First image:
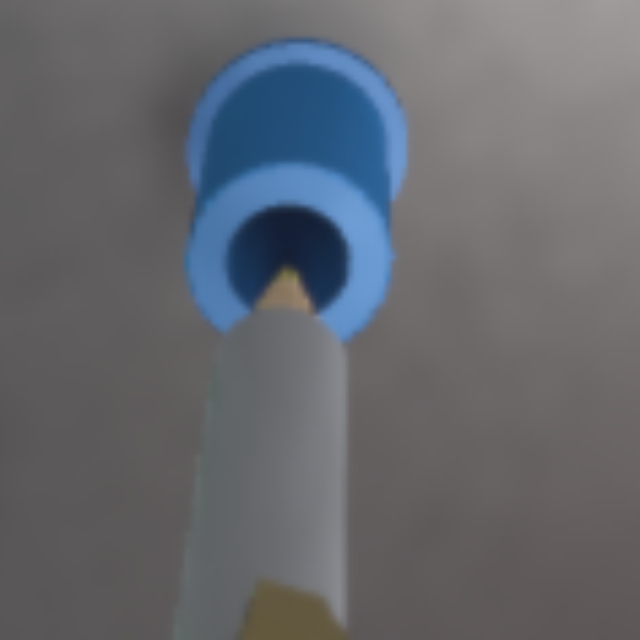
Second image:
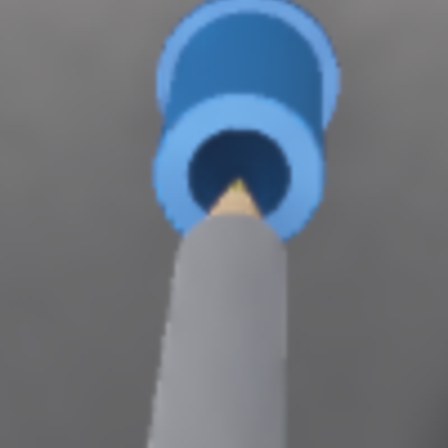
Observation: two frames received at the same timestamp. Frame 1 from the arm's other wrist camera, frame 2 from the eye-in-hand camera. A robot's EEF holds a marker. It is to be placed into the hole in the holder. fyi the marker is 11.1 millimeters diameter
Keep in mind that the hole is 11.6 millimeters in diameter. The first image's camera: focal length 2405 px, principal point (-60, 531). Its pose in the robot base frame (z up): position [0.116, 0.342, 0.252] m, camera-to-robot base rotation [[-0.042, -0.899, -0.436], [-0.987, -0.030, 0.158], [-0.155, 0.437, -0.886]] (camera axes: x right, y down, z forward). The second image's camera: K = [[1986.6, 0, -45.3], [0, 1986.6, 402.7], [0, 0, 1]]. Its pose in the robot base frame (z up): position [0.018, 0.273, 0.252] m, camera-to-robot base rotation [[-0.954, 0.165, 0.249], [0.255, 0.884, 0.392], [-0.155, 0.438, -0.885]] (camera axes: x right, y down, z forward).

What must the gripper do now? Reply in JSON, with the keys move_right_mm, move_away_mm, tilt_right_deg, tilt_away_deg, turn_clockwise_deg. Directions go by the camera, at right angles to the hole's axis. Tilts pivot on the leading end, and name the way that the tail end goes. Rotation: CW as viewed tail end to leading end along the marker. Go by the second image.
{"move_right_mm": 0.0, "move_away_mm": 0.0, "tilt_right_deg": 0, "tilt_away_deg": 0, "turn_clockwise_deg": 0}
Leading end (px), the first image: (287, 274)
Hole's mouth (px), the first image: (287, 263)
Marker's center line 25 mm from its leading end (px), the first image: (278, 378)
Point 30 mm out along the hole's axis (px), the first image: (278, 387)
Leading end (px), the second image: (237, 186)
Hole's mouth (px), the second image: (238, 176)
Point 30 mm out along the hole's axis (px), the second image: (230, 278)
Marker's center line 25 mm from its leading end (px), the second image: (230, 271)
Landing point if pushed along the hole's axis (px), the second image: (238, 176)
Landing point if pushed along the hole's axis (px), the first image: (287, 263)
